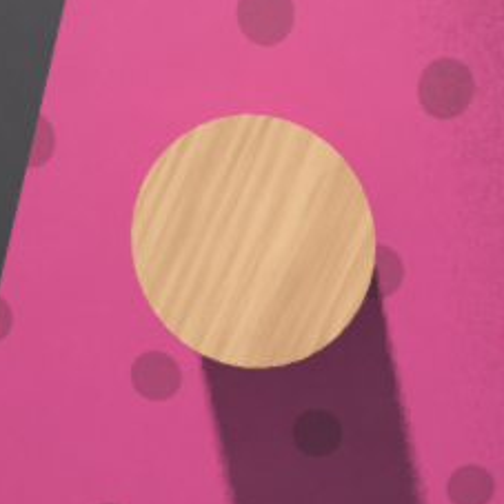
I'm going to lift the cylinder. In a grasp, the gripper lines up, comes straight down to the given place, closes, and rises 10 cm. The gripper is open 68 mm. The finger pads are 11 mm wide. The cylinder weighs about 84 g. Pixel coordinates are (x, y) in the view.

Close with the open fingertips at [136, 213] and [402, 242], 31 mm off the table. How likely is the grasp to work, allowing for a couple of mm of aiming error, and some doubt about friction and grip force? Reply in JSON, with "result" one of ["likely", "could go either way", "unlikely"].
{"result": "likely"}
